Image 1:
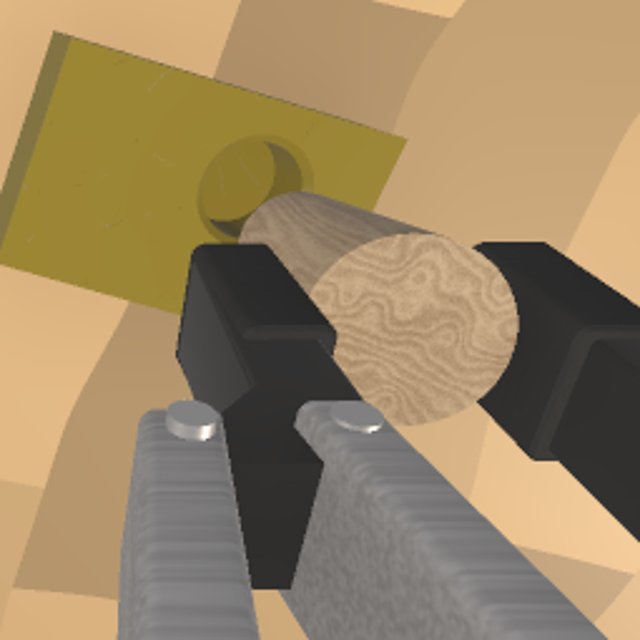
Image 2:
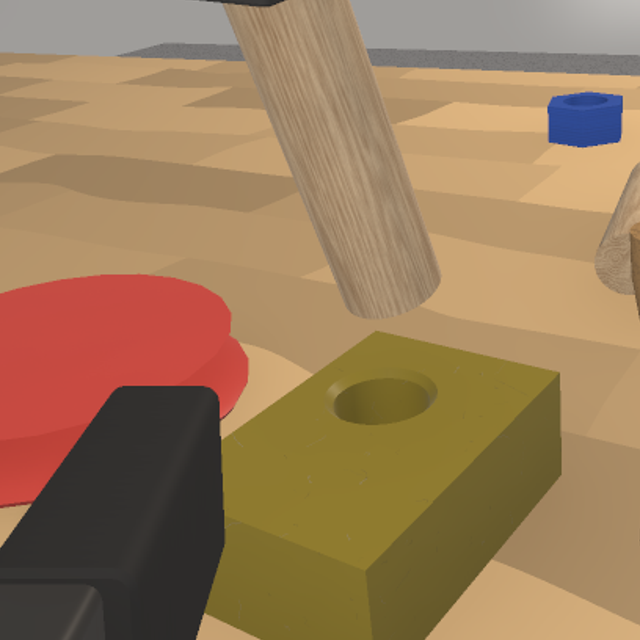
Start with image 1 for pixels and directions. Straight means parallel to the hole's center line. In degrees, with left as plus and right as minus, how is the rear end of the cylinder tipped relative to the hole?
+14°
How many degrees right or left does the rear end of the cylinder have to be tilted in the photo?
14° right.
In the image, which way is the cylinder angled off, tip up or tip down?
Tip down
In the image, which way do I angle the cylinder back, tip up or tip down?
Tip up
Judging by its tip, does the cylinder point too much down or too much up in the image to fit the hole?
down
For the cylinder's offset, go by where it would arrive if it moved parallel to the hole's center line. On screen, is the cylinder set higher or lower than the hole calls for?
lower
